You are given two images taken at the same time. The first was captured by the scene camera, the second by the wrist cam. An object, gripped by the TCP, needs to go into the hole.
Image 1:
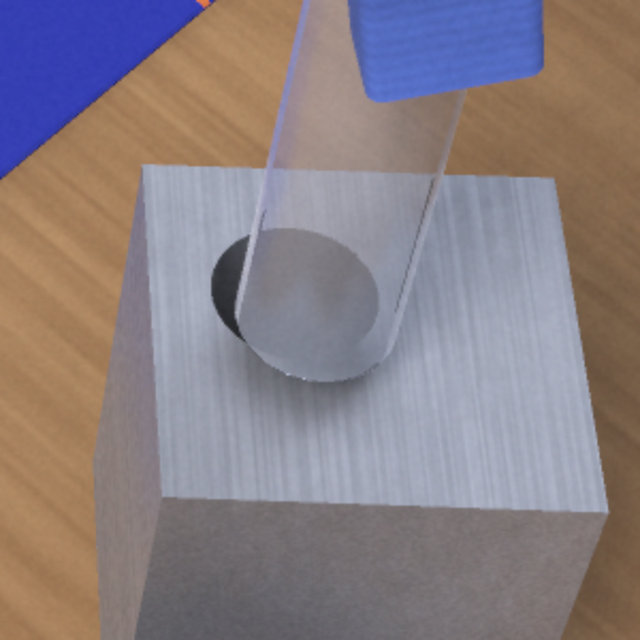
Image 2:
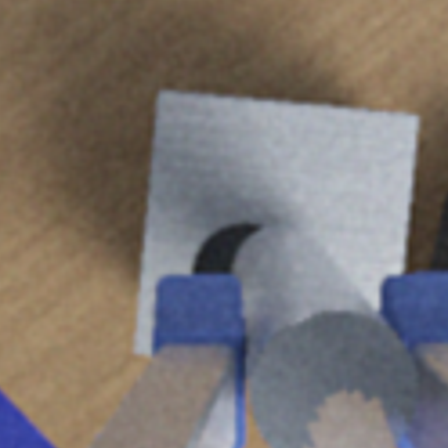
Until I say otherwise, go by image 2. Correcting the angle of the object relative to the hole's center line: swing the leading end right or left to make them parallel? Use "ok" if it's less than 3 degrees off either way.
ok
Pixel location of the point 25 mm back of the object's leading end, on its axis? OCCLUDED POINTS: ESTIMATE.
x=293, y=299
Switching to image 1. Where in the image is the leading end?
x=314, y=323
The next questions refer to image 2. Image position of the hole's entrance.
x=243, y=274
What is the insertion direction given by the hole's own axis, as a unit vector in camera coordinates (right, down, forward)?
[-0.01, 0.01, 1.00]
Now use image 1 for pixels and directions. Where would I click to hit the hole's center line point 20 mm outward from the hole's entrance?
x=326, y=158
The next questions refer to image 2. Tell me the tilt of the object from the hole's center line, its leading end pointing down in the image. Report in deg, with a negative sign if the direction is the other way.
1
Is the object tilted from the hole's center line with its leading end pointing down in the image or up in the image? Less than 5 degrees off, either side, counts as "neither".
neither
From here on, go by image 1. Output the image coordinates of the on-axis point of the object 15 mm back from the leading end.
x=340, y=221
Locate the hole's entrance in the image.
x=294, y=293
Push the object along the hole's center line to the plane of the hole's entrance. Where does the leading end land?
x=310, y=340
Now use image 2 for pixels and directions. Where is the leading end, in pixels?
x=282, y=273
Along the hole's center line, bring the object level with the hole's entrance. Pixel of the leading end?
x=281, y=271
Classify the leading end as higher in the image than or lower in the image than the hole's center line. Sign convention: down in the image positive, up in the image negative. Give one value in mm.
-1
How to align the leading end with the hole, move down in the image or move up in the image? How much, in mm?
1 mm down
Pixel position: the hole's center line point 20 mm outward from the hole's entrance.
x=249, y=296
